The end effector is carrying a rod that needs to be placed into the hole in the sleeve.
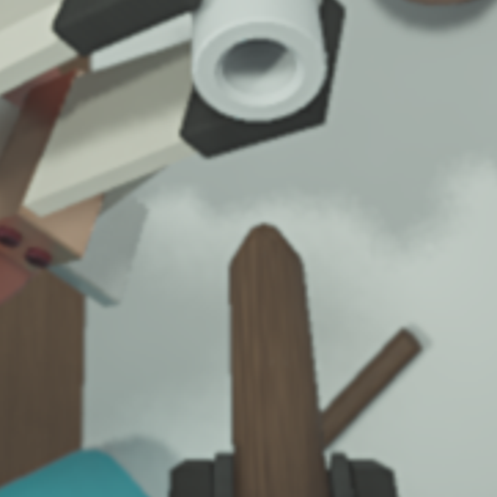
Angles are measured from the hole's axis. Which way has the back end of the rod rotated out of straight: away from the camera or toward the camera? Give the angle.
Toward the camera, 5.9°
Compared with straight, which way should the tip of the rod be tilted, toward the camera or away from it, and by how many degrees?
Toward the camera, 5.9°
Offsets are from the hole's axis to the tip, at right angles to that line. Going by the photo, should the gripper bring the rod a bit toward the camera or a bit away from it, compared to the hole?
A bit toward the camera, 15 mm.
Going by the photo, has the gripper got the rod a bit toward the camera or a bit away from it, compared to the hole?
A bit away from the camera, 15 mm.
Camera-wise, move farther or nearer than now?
Nearer
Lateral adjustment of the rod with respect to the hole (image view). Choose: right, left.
Right
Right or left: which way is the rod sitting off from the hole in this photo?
left
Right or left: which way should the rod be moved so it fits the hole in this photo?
right
